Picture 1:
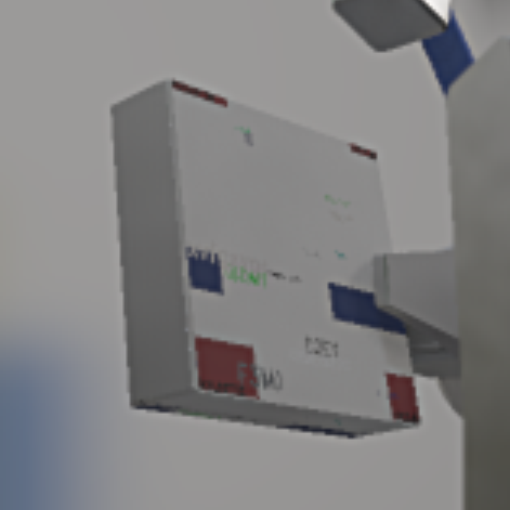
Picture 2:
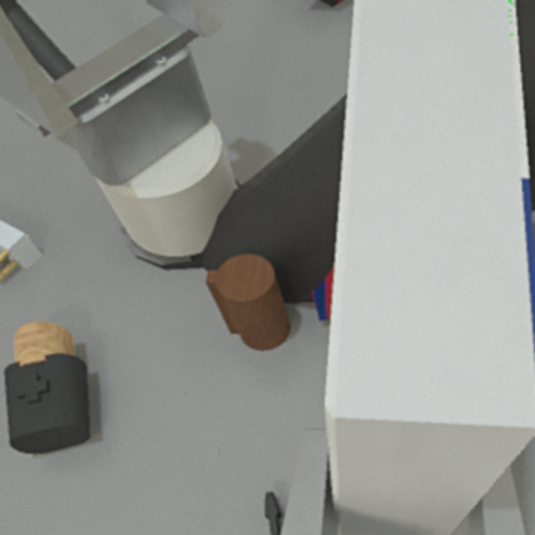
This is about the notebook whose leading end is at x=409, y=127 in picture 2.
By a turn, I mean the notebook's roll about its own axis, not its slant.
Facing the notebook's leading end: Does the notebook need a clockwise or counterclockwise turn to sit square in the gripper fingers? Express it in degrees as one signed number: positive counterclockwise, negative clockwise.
-5.2
